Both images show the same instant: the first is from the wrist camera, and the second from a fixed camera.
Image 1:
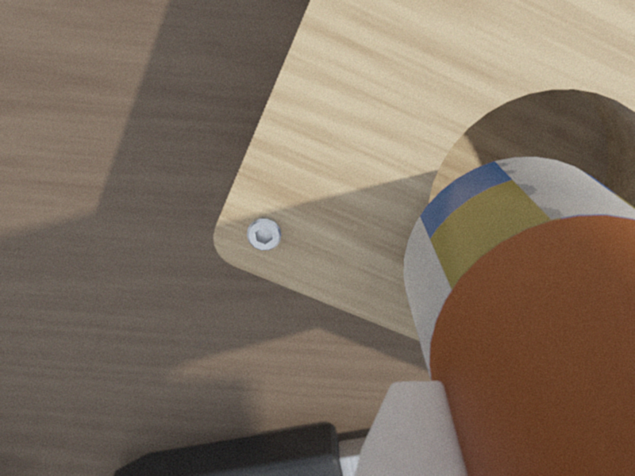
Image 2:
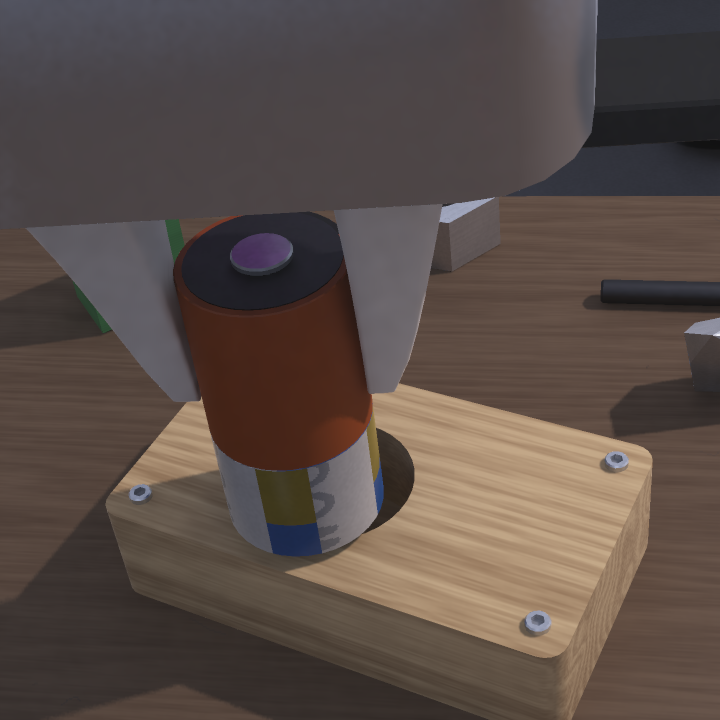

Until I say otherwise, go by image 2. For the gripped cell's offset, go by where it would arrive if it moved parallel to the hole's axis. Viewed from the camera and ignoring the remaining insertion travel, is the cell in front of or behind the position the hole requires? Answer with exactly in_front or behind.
in_front
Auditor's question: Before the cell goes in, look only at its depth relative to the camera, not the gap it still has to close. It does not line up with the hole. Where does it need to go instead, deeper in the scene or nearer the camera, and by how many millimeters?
Deeper in the scene, 5.1 mm
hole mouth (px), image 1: (549, 211)
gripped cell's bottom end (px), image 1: (514, 264)
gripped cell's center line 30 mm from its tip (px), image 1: (621, 420)
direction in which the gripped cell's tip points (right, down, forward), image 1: [0.00, -0.36, 0.93]
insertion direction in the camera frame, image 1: [0.00, -0.36, 0.93]
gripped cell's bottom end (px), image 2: (306, 498)
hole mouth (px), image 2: (332, 478)
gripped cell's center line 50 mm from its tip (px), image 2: (262, 257)
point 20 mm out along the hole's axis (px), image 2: (318, 392)
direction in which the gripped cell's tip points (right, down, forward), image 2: [0.10, 0.75, 0.65]
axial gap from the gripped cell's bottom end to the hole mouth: 1.6 mm
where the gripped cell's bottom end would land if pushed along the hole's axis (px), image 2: (307, 505)
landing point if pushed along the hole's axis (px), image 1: (510, 259)
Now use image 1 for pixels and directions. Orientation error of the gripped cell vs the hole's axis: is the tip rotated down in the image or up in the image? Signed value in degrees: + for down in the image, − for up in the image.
0
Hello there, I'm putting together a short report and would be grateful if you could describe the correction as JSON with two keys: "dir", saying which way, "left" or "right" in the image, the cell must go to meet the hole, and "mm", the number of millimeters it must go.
{"dir": "right", "mm": 3.9}
